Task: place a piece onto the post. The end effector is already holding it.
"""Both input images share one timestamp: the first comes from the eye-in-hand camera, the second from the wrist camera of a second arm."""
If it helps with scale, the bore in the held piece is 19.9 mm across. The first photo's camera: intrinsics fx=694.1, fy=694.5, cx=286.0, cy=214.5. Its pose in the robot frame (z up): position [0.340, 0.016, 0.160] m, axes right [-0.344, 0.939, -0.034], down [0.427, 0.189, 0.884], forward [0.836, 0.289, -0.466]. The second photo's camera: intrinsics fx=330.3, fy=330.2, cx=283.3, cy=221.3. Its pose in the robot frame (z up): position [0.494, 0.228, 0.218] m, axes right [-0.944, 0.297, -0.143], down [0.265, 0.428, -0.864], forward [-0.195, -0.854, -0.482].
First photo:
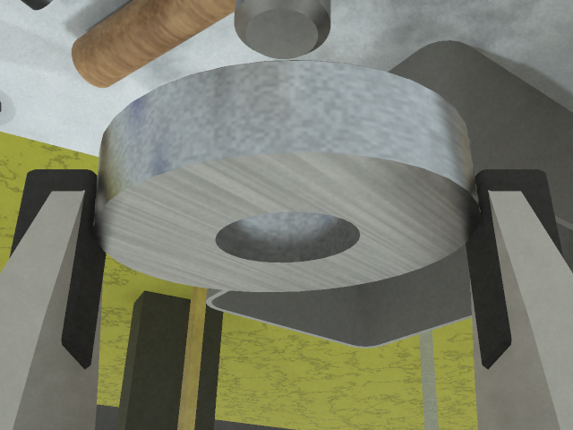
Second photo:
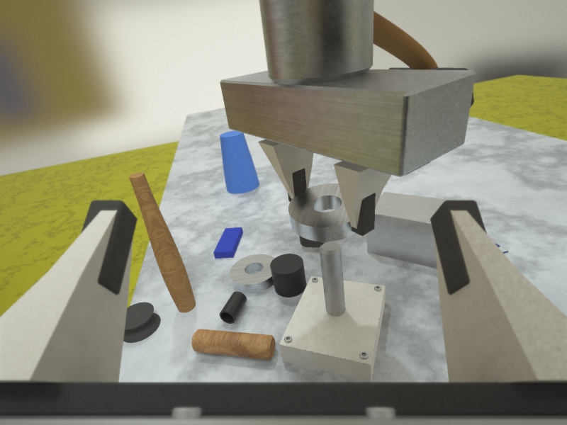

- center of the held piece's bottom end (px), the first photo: (284, 164)
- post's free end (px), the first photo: (281, 35)
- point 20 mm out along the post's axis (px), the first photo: (276, 139)
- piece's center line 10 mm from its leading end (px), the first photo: (287, 228)
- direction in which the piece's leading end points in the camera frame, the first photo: [-0.03, -0.92, 0.38]
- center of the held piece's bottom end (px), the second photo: (328, 217)
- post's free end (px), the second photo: (329, 246)
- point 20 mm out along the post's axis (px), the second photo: (327, 222)
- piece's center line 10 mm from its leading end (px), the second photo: (327, 205)
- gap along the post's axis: 24.2 mm
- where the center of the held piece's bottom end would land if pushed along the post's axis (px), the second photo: (331, 246)
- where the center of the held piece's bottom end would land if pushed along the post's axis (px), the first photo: (290, 35)
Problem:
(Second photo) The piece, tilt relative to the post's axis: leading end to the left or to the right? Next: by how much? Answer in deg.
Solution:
right, 1°
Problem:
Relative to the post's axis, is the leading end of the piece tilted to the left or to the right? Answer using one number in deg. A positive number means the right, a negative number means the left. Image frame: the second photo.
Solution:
1
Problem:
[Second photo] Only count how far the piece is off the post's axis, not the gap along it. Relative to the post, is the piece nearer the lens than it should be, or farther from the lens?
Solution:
Nearer
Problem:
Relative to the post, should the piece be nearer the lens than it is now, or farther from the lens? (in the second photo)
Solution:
Farther
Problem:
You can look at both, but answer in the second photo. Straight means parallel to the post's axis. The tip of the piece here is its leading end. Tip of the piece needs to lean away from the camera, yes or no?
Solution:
No
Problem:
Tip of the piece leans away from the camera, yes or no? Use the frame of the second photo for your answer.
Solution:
Yes
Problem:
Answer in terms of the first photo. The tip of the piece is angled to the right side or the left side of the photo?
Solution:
It is angled to the left side.
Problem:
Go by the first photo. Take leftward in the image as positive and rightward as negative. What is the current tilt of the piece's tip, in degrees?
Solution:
4°
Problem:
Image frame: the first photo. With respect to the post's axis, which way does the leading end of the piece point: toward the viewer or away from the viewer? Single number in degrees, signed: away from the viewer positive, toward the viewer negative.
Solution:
-5
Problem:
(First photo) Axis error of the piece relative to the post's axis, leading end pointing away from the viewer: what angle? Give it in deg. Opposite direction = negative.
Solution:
-5
